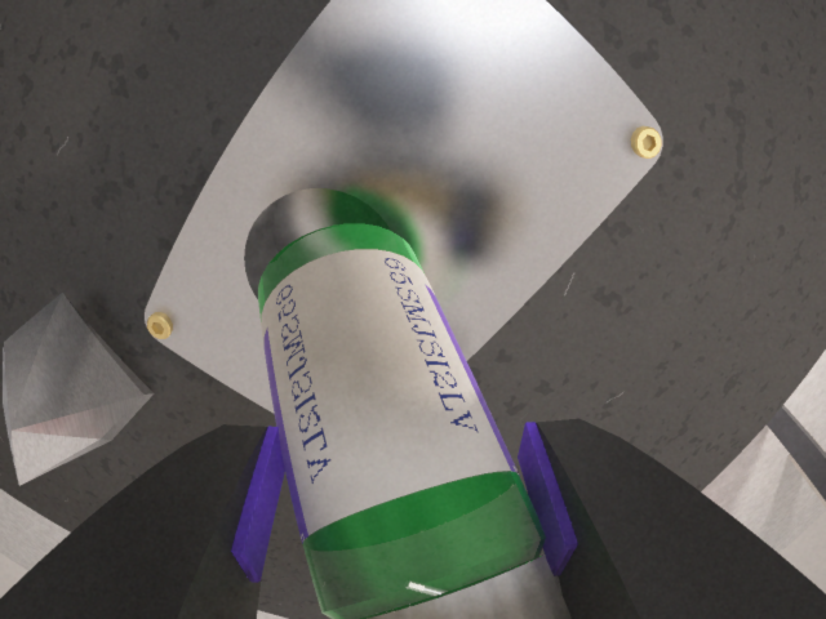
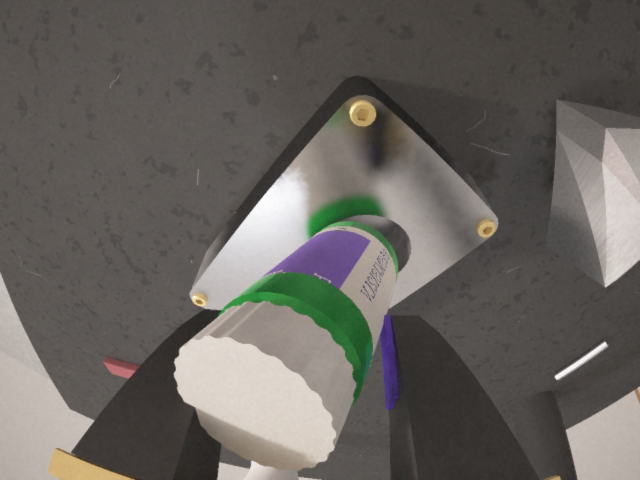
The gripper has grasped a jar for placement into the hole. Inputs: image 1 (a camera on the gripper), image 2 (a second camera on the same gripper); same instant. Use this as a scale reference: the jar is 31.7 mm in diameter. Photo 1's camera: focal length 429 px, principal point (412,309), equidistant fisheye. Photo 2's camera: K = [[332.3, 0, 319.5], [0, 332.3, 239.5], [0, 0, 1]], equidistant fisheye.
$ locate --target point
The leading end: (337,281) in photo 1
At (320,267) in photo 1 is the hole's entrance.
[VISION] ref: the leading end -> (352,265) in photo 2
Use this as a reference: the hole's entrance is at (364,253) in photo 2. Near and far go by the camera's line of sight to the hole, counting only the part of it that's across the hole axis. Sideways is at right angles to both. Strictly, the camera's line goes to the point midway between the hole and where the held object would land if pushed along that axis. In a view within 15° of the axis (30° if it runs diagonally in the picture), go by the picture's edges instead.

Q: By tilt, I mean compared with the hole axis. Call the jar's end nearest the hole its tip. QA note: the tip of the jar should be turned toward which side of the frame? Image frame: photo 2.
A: Left

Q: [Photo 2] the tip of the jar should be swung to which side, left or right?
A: left

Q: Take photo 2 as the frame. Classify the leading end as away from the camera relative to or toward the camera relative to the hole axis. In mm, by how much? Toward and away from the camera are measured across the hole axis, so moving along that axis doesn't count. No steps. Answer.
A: 1.1 mm toward

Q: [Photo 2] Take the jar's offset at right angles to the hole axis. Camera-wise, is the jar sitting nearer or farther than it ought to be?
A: nearer

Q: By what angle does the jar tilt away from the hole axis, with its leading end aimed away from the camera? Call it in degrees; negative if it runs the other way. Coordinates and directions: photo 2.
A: 25

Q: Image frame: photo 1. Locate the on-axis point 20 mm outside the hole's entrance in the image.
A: (301,312)

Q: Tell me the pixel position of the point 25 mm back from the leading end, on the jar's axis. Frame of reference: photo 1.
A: (371,390)

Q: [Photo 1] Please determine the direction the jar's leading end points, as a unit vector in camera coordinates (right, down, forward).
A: [-0.32, -0.74, 0.59]

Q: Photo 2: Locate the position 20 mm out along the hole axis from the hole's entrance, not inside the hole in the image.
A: (368,296)

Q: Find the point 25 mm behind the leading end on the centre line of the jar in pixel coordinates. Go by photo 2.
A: (330,297)

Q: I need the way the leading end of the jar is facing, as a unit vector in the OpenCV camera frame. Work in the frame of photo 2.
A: [0.32, -0.28, 0.91]

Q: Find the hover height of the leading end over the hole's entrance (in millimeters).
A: 6.7

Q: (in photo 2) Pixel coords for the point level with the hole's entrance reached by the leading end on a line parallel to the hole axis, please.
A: (351,252)

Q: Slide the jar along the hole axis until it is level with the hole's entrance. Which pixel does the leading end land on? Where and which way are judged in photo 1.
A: (341,268)

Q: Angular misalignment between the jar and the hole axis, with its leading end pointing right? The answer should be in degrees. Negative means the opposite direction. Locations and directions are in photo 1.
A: -24

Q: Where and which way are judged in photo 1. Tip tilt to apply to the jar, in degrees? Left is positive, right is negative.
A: -24°
